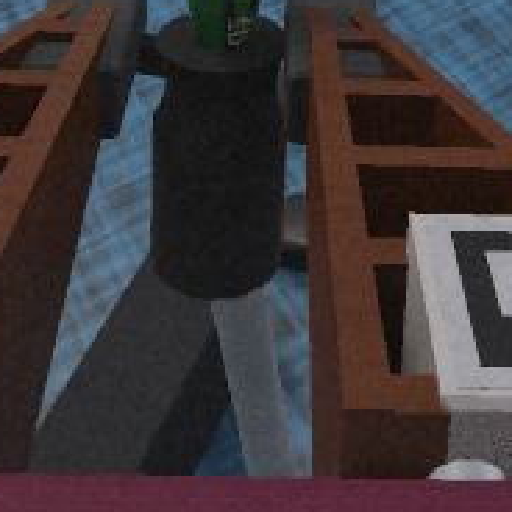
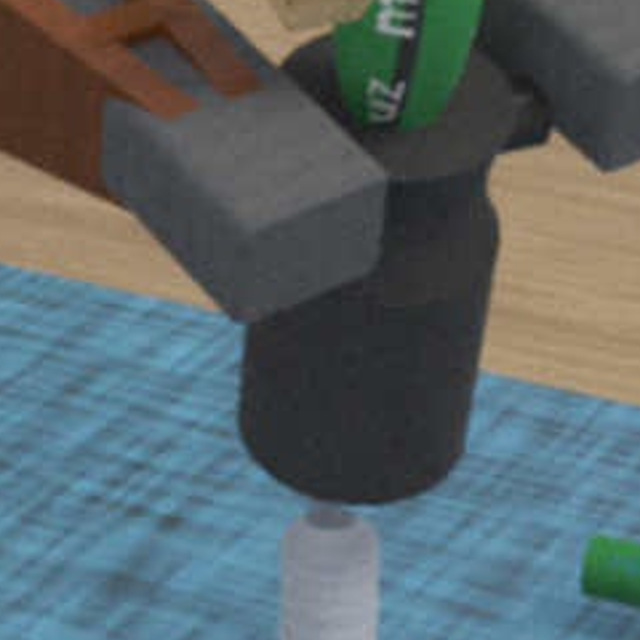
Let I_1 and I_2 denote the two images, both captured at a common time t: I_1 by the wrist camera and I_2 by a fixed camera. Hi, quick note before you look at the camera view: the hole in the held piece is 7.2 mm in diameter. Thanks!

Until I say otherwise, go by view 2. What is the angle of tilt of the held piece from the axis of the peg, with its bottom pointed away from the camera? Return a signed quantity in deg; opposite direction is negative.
+19
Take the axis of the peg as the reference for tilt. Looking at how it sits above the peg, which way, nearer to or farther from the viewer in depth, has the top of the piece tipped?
Toward the viewer
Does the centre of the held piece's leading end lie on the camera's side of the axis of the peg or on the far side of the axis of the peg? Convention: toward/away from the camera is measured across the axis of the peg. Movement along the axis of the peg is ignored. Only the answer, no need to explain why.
far side
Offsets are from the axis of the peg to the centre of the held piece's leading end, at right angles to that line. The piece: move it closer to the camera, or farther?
Closer
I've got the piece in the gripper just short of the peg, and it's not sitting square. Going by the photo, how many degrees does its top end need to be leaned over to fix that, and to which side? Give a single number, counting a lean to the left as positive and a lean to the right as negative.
4°
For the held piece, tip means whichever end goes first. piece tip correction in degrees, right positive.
4
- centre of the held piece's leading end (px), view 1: [216, 256]
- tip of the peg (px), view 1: [236, 288]
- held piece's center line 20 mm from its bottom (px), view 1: [220, 111]
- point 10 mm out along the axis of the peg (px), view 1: [226, 239]
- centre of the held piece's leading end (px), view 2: [351, 425]
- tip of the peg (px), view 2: [330, 517]
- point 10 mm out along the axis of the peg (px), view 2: [332, 391]
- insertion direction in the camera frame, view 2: [0.02, 0.91, 0.42]
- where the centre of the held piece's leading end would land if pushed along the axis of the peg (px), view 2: [349, 511]
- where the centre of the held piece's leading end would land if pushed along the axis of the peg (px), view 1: [223, 289]
